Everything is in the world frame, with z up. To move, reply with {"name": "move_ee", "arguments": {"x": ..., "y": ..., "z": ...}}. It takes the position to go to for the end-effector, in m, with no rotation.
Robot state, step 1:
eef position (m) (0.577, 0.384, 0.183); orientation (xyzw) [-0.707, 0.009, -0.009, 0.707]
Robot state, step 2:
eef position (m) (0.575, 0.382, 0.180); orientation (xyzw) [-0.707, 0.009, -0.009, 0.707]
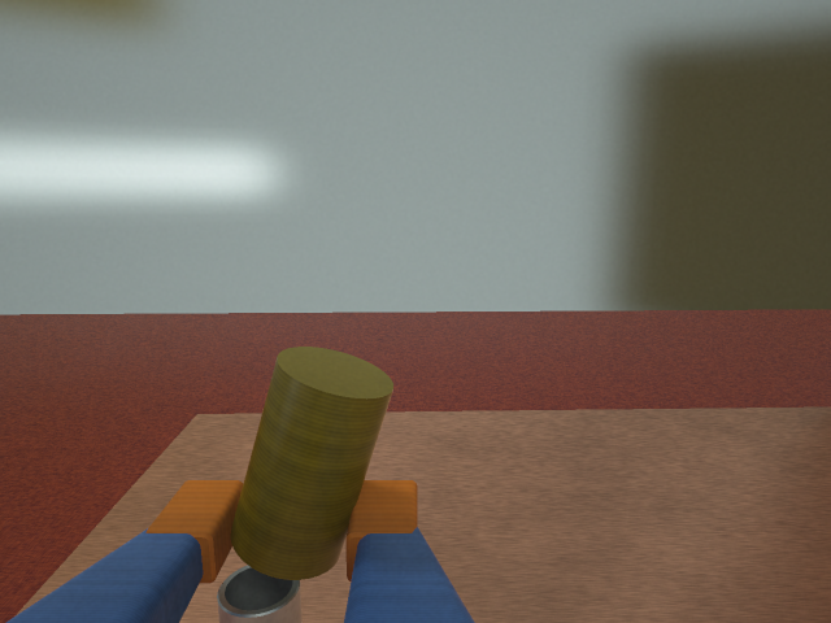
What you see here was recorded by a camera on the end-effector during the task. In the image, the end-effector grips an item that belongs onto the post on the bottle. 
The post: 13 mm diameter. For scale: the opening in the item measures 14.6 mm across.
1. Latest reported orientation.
[-0.707, 0.009, -0.009, 0.707]
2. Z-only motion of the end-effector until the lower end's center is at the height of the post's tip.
{"name": "move_ee", "arguments": {"x": 0.575, "y": 0.382, "z": 0.173}}
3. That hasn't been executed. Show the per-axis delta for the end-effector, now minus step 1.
(-0.002, -0.002, -0.003)
